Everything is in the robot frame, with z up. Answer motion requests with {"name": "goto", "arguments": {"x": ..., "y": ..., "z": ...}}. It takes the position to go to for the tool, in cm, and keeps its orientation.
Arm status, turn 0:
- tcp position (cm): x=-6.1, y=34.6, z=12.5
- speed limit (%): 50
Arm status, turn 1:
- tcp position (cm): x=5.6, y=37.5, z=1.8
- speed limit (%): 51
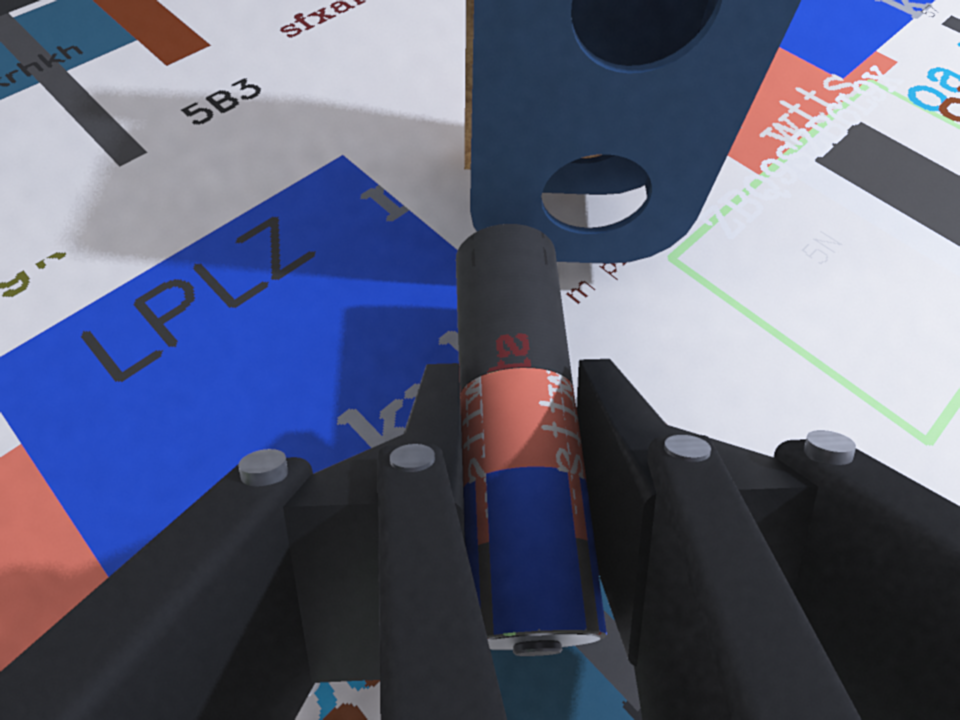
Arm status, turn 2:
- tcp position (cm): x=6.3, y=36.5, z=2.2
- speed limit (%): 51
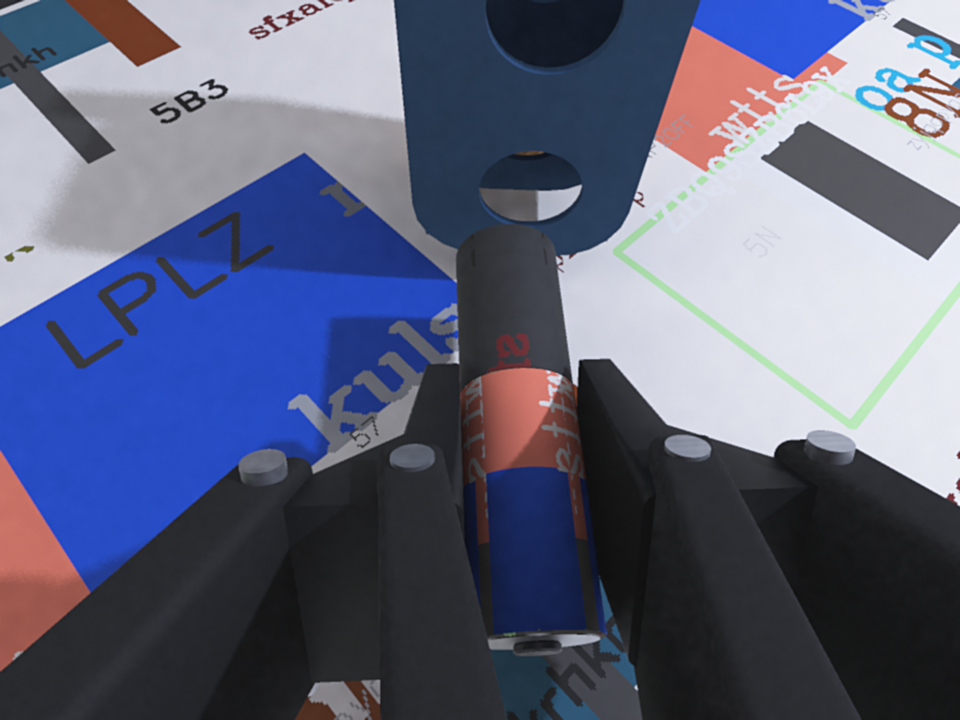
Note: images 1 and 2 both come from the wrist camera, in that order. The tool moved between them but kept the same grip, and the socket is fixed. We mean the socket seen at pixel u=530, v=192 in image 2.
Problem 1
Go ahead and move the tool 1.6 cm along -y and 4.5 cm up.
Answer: {"name": "goto", "arguments": {"x": 6.3, "y": 34.9, "z": 6.7}}
